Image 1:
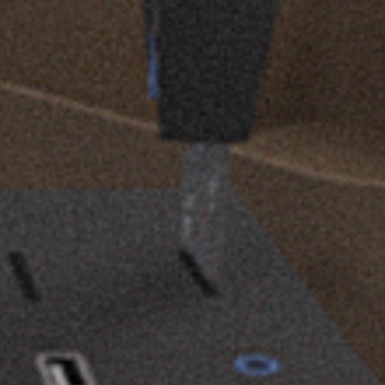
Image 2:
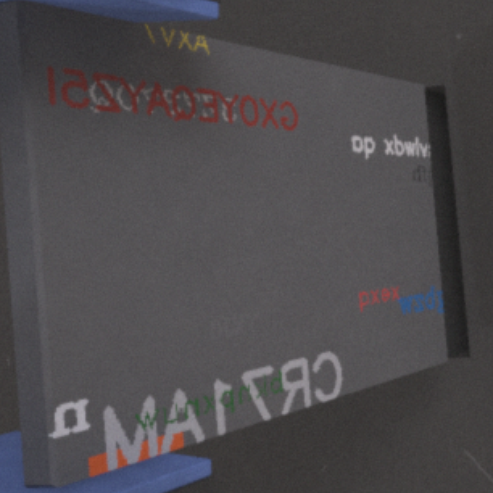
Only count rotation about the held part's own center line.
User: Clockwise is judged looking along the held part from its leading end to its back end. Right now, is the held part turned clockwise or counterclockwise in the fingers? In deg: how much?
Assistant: 7.5° clockwise
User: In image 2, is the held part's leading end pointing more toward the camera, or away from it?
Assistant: away
